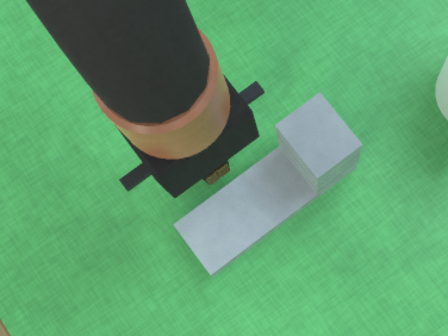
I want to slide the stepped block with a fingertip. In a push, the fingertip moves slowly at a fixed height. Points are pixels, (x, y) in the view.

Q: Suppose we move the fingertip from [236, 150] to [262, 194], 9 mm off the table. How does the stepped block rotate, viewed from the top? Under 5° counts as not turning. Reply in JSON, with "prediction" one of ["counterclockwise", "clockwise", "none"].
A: {"prediction": "counterclockwise"}
